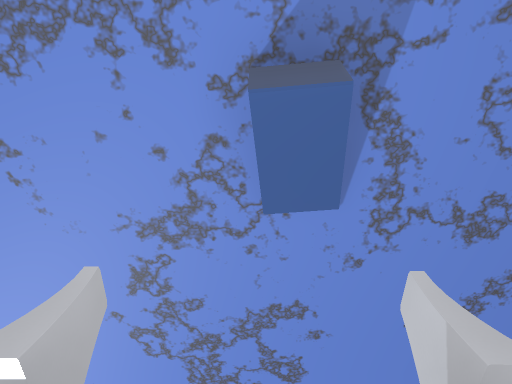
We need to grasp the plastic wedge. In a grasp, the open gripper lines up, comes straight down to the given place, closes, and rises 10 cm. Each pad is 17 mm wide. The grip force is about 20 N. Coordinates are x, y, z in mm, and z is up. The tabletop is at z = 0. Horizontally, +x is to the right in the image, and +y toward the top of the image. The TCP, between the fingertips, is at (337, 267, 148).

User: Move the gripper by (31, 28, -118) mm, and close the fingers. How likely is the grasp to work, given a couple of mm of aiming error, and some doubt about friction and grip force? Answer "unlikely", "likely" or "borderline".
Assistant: likely

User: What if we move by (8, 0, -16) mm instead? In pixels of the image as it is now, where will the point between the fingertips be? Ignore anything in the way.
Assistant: (275, 255)

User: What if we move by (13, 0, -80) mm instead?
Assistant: (282, 174)
